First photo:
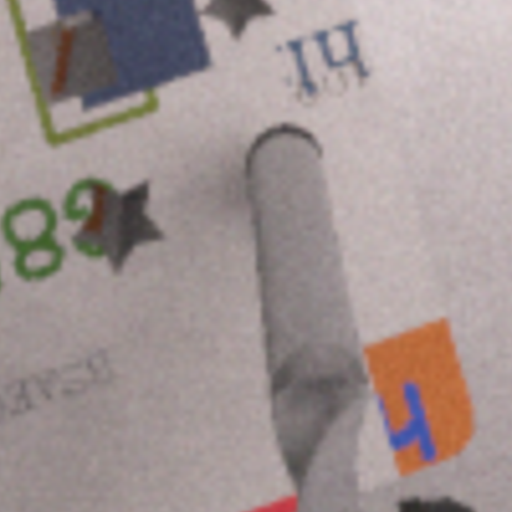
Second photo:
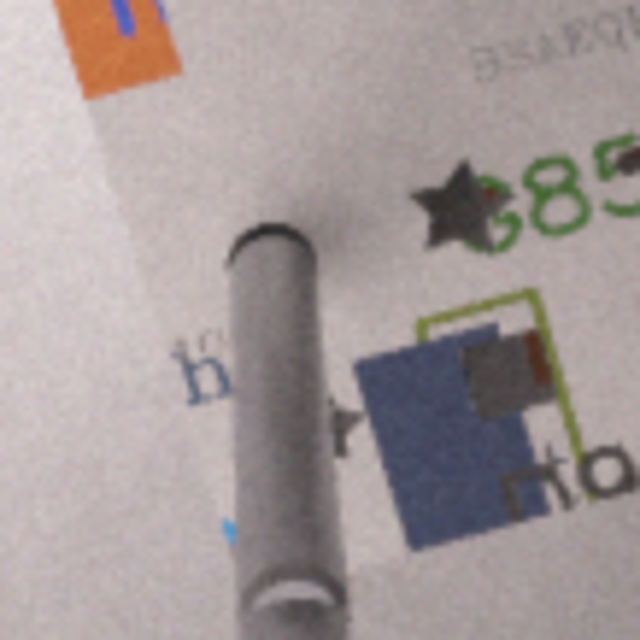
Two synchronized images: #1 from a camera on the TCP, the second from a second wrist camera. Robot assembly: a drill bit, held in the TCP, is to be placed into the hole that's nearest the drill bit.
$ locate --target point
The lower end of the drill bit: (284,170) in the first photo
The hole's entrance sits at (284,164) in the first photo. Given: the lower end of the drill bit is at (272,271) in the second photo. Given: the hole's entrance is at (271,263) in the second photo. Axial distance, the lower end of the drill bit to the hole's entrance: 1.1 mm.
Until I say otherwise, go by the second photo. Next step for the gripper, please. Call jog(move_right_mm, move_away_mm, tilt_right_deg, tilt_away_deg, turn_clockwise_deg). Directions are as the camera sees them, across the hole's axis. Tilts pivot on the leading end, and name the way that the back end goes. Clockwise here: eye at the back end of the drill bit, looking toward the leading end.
jog(0.0, 0.0, 0, 0, 0)

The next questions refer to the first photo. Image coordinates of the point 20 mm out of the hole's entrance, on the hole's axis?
(301,282)

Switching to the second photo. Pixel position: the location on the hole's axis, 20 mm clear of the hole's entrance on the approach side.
(284,446)

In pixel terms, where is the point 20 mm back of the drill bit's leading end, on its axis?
(284,456)

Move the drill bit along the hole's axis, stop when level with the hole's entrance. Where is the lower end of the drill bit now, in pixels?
(272,262)

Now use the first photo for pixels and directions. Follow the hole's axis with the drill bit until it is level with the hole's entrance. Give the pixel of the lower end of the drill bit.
(284,164)
